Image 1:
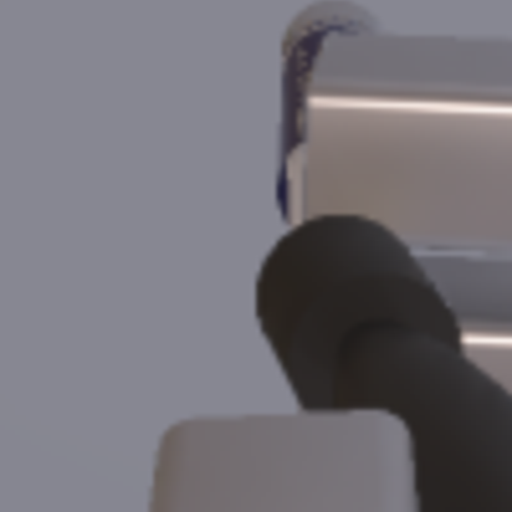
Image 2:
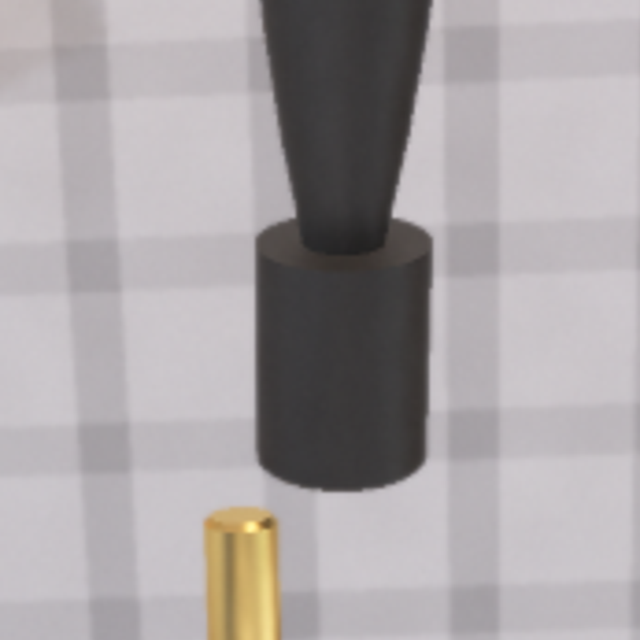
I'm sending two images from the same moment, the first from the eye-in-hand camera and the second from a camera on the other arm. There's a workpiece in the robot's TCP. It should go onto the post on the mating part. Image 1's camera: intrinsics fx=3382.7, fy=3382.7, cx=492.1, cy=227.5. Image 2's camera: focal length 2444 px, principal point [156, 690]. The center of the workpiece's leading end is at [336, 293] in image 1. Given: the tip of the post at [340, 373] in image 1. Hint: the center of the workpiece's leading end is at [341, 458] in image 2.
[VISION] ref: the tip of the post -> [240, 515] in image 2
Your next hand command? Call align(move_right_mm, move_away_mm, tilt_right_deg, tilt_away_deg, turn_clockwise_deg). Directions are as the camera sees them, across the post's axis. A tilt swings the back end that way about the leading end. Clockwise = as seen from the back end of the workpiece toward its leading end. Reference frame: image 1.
align(0.2, 7.3, -10, 0, 0)
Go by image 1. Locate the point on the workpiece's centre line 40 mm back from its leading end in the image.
[447, 474]
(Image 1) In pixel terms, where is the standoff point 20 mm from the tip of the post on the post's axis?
[342, 463]
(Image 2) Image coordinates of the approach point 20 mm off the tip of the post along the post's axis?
[232, 234]
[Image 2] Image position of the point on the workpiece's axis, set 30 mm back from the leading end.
[345, 35]
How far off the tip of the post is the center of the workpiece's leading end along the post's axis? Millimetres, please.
4 mm
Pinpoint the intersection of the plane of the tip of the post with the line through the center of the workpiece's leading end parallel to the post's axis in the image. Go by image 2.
[342, 508]
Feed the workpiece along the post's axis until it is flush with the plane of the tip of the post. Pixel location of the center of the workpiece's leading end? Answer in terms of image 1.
[336, 279]
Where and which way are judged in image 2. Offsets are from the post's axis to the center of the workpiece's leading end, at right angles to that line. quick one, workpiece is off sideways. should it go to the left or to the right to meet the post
to the left
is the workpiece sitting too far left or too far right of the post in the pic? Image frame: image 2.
too far right
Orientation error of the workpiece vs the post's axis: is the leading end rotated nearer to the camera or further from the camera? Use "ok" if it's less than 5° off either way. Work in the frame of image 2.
Further
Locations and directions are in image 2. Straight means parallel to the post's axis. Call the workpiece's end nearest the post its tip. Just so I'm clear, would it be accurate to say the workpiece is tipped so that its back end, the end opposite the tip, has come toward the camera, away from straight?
Yes
